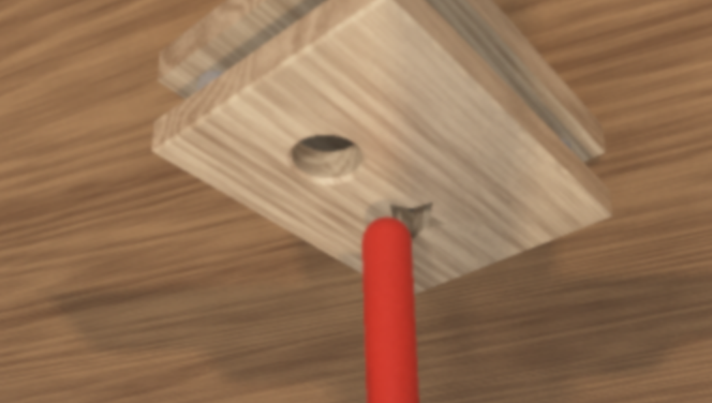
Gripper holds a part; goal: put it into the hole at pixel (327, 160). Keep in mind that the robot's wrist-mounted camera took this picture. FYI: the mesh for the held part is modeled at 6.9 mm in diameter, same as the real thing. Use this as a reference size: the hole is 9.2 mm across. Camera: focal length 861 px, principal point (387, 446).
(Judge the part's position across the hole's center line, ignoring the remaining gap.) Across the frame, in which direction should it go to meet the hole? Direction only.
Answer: left

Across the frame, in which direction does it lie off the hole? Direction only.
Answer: right

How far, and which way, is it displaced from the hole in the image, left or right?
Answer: 7.9 mm right

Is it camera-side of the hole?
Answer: No.

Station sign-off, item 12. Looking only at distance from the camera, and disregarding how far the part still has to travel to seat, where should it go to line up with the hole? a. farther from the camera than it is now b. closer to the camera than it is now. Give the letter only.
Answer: b

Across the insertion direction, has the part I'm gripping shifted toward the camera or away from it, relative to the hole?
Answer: It has shifted away from the camera.

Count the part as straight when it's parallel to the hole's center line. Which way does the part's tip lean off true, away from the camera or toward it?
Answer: Toward

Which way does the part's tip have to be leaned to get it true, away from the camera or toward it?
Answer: Away
